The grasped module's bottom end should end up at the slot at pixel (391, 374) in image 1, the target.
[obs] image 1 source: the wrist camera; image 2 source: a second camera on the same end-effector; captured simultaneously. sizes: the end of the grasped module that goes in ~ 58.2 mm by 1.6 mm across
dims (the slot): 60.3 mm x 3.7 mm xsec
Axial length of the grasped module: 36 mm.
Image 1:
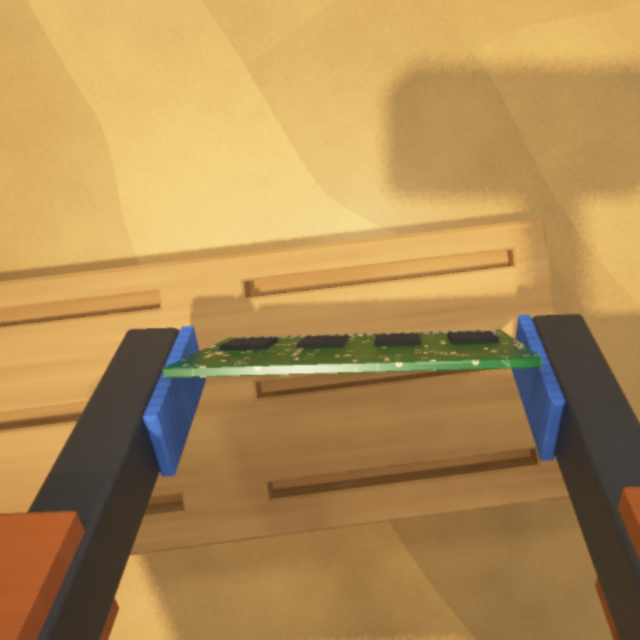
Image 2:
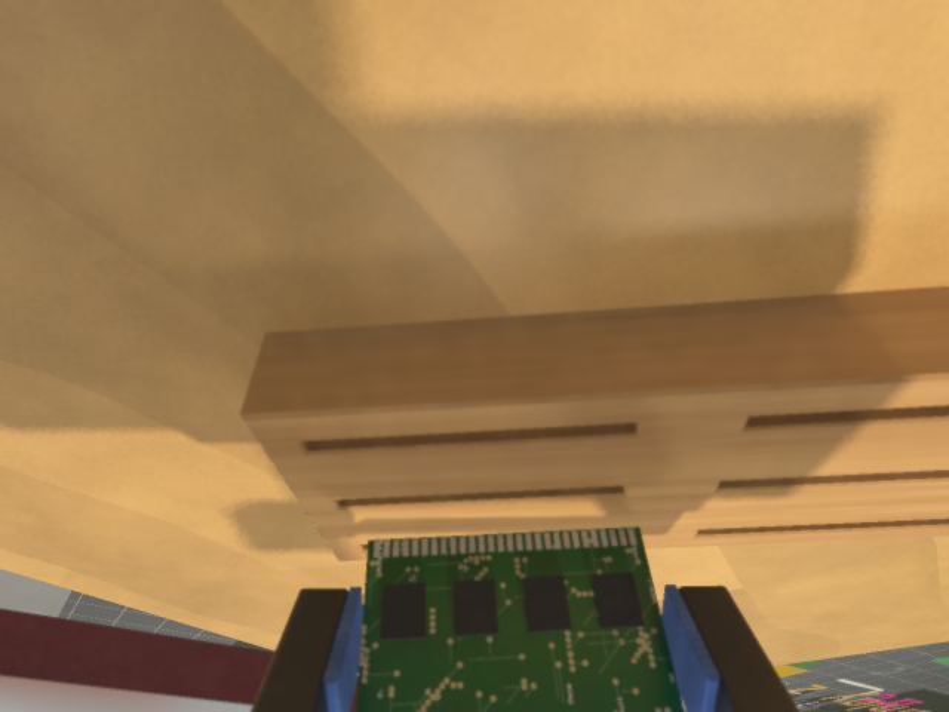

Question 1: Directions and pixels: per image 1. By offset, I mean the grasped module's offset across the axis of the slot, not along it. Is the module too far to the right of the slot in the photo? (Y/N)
N

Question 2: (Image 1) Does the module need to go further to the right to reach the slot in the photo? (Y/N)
Y

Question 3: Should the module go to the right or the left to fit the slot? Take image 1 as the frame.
It should go to the right.

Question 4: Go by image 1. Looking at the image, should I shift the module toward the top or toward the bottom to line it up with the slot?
Shift it toward the bottom of the image.

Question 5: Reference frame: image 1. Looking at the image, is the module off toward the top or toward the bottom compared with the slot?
It's off toward the top of the image.

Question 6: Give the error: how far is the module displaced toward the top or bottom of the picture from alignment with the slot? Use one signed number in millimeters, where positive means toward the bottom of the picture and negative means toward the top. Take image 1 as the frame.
-8.8 mm

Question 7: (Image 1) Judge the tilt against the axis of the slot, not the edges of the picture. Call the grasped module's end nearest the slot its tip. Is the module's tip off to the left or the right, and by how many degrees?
The right, 2.5°

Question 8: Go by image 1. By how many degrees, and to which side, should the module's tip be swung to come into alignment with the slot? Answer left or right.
2.5 degrees, left

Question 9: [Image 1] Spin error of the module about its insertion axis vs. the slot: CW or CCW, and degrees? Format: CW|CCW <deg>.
CW 5.0
